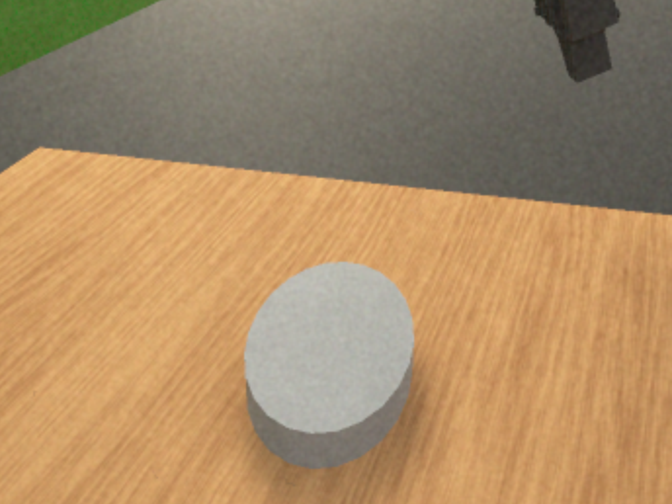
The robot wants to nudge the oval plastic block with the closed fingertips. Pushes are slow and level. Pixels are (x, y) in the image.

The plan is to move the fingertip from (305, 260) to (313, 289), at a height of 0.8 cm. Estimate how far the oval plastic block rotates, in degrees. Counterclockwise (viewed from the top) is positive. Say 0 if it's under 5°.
0
